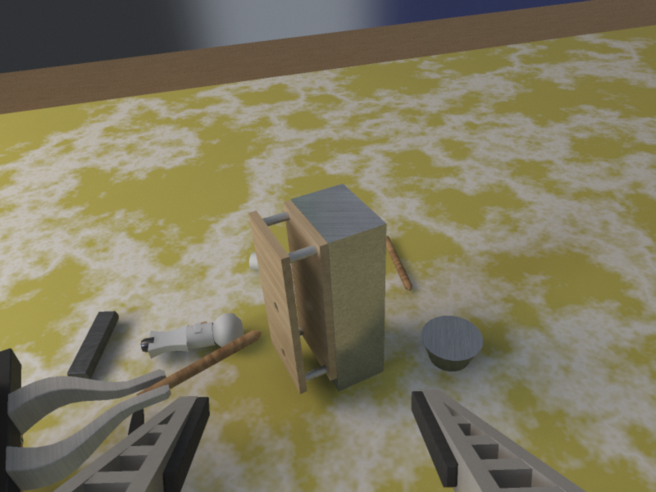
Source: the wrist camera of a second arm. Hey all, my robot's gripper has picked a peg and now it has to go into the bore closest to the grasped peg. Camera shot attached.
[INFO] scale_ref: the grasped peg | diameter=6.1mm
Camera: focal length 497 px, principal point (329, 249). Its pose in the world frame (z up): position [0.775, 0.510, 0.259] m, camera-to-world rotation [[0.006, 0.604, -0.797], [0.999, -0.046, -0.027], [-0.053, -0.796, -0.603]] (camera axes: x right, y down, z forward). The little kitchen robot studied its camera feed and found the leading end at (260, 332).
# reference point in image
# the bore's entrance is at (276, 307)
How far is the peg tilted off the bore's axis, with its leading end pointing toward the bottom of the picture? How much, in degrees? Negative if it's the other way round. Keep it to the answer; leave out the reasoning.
-8
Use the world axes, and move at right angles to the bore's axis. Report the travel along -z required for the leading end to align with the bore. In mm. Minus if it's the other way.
-1
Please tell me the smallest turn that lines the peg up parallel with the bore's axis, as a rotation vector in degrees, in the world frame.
[-8, -4, -2]
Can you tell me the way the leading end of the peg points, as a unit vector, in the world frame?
[-0.47, 0.87, 0.16]
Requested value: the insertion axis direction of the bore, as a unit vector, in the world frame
[-0.44, 0.90, 0.00]
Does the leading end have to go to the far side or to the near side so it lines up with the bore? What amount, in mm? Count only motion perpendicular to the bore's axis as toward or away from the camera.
Can't tell exactly from this view: somewhere between 1 mm to the near side and 12 mm to the far side. A closer look or another angle would help.
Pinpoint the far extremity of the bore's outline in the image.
(275, 308)
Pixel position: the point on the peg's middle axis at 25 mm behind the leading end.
(218, 355)
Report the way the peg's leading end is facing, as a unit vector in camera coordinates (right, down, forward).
[0.85, -0.45, 0.26]
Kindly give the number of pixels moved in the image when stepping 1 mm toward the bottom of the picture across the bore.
1.8
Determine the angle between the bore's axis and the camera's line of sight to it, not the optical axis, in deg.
79°
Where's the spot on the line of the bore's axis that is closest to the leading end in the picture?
(253, 316)
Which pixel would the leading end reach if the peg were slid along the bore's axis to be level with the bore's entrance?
(284, 322)
